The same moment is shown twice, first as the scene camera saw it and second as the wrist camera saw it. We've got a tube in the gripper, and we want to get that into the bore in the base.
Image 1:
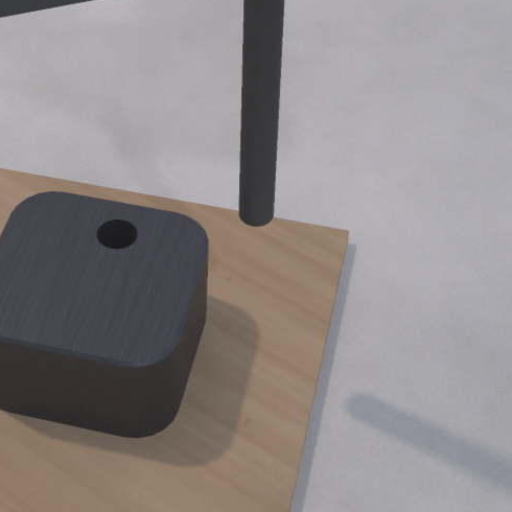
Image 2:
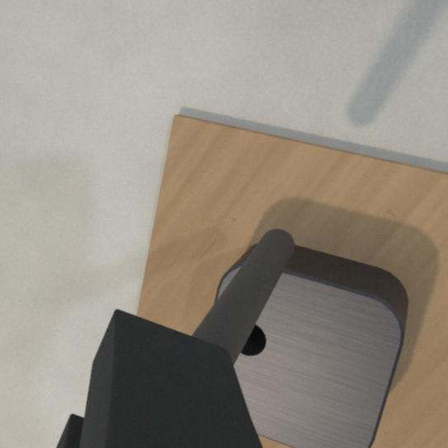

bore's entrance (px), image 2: [248, 339]
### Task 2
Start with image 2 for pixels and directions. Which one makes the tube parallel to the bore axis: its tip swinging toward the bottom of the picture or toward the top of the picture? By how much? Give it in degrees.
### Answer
1° down
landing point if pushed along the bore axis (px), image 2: [292, 227]
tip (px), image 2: [277, 244]
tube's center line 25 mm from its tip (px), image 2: [258, 275]
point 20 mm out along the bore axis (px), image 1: [115, 173]
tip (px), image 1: [256, 213]
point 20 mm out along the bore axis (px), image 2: [229, 366]
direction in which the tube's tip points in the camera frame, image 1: [0.03, 0.72, 0.70]
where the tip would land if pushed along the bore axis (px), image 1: [252, 273]
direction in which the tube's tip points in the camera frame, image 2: [0.39, -0.21, 0.90]
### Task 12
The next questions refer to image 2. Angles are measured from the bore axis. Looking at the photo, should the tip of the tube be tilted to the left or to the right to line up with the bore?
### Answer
To the right.
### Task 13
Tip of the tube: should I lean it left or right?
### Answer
Right.
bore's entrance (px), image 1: [117, 234]
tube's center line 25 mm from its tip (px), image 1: [259, 132]
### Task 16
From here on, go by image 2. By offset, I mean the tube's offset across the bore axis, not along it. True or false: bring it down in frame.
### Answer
True
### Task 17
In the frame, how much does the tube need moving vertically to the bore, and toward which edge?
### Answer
32.4 mm, toward the bottom edge
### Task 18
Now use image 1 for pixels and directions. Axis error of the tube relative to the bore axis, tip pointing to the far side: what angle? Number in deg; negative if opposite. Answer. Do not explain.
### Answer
2
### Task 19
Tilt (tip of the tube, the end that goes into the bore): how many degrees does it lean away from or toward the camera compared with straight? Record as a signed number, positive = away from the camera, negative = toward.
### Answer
2°
